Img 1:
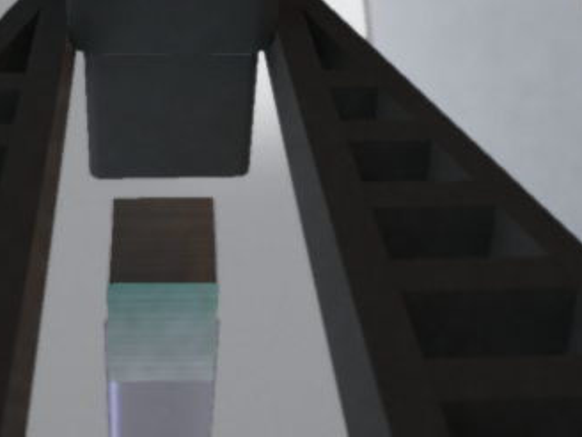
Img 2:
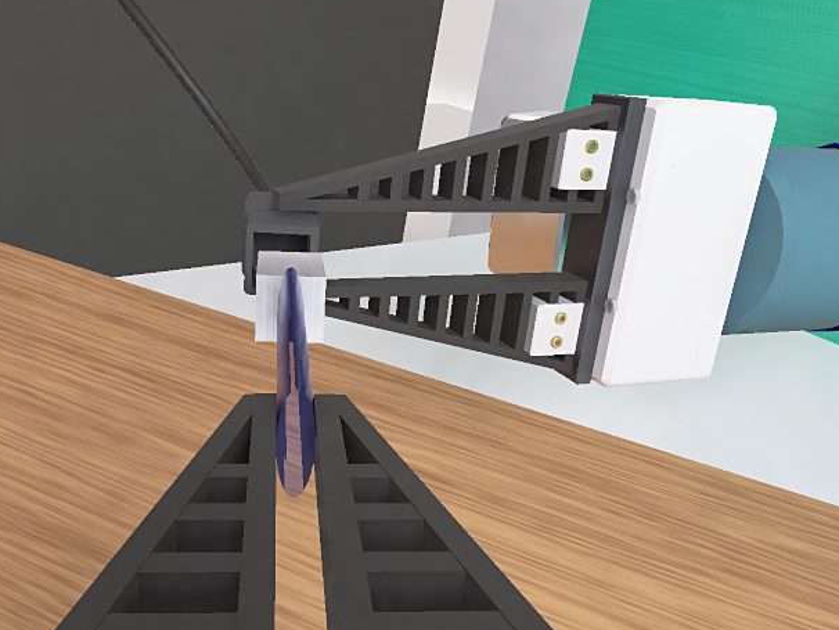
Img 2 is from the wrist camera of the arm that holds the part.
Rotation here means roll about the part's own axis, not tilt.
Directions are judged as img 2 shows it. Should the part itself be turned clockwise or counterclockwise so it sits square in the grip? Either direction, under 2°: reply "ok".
ok
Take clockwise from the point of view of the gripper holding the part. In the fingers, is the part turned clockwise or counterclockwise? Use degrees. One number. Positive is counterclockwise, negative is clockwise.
-1
